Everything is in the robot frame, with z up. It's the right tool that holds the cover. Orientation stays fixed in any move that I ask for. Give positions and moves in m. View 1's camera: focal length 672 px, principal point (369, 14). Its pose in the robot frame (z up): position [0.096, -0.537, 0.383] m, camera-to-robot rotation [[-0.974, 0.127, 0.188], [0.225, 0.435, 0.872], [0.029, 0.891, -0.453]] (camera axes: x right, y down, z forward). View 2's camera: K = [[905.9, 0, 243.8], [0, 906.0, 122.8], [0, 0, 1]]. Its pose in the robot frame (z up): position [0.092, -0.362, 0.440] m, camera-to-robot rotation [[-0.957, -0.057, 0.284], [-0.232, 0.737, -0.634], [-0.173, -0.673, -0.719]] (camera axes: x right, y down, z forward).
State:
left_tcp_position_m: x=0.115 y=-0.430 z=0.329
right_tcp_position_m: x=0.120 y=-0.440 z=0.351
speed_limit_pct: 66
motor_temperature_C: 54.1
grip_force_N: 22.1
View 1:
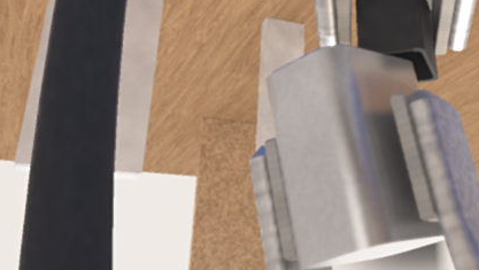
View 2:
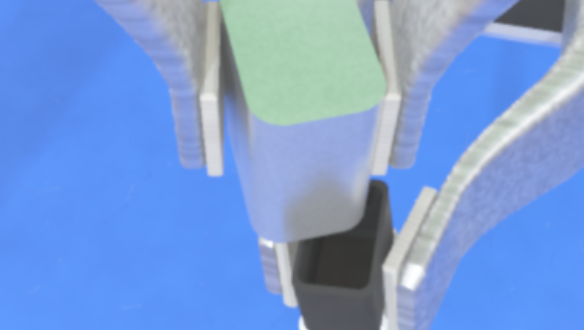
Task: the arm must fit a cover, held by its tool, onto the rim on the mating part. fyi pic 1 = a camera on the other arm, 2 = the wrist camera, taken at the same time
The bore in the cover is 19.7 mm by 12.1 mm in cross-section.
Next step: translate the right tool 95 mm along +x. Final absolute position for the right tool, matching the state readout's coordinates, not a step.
x=0.215 y=-0.440 z=0.351

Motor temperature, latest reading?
54.1 C

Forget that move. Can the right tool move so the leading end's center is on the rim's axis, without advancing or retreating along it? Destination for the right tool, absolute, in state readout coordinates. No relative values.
x=0.112 y=-0.431 z=0.350
